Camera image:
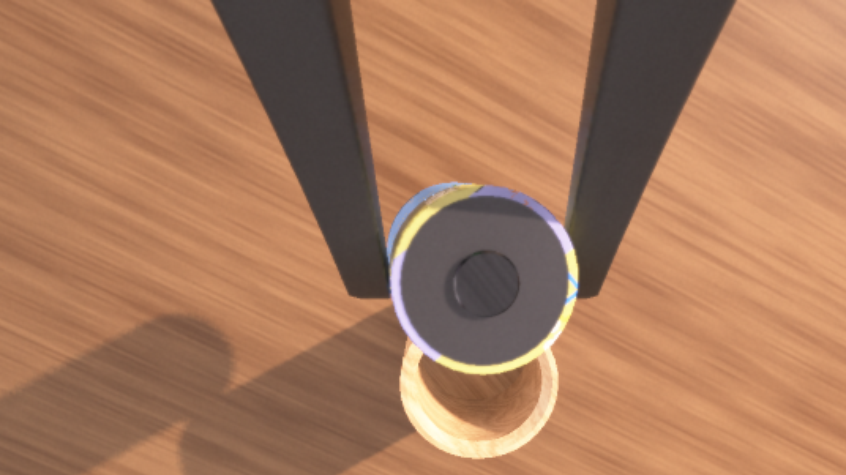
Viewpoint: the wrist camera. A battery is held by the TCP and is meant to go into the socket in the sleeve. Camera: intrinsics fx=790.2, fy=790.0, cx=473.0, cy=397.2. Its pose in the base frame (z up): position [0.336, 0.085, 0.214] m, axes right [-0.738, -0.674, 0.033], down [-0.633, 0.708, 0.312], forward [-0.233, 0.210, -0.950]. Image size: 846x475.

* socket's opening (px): (479, 385)
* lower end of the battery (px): (453, 250)
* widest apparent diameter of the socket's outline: 128 px
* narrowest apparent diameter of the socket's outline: 121 px
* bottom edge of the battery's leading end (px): (453, 315)
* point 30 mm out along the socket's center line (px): (485, 434)
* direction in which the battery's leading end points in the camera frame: [-0.11, -0.27, 0.96]
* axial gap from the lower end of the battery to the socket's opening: 6.4 mm
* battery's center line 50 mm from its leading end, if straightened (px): (455, 299)
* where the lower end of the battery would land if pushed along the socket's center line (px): (452, 246)

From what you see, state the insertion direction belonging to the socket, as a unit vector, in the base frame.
[0.00, 0.00, -1.00]

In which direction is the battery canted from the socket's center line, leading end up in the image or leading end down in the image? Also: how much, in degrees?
down, 2 degrees

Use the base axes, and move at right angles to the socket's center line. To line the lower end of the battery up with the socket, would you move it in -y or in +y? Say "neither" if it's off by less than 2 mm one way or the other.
+y

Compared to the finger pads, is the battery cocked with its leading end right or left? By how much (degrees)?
left, 7 degrees

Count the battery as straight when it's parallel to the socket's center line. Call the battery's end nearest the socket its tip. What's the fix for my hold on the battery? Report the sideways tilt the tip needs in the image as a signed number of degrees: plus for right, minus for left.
5°

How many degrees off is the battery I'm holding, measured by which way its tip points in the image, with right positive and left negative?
-5°

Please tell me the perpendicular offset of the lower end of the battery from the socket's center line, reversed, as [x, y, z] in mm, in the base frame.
[-24.3, 18.4, 0.0]

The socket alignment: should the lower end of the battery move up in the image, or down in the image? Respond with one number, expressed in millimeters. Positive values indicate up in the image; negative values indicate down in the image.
-29.9

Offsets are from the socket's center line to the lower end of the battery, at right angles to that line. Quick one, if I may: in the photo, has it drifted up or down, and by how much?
Up, 29.9 mm
